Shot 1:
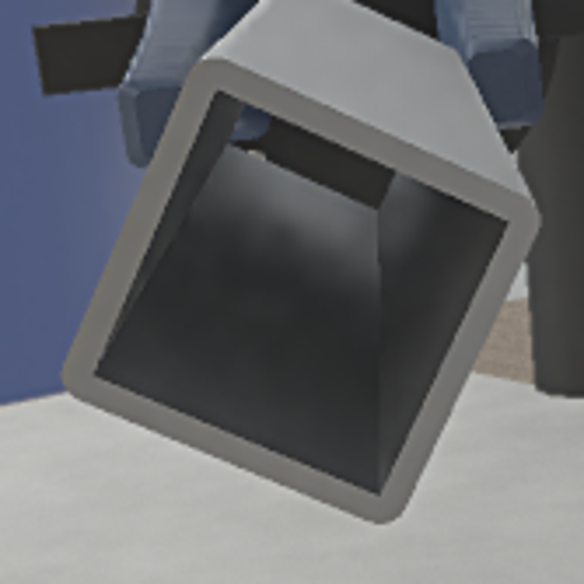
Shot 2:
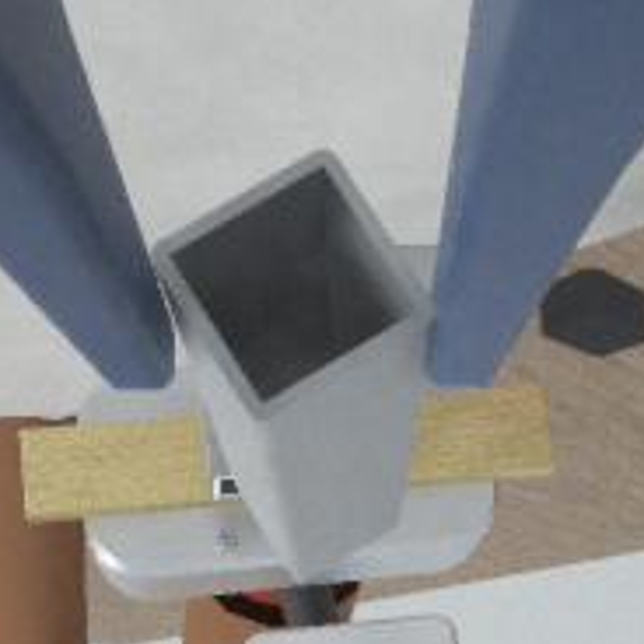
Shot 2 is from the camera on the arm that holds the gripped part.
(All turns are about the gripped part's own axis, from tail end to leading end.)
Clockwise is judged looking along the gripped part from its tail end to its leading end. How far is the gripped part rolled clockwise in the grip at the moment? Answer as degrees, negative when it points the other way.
-31

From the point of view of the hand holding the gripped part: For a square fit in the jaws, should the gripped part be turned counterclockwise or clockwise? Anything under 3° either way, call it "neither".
clockwise

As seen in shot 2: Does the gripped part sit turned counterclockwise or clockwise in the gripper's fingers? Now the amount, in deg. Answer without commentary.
31° counterclockwise

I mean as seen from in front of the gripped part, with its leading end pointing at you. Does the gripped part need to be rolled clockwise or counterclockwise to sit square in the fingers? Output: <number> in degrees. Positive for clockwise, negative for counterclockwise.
-31

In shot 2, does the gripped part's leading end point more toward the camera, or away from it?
away
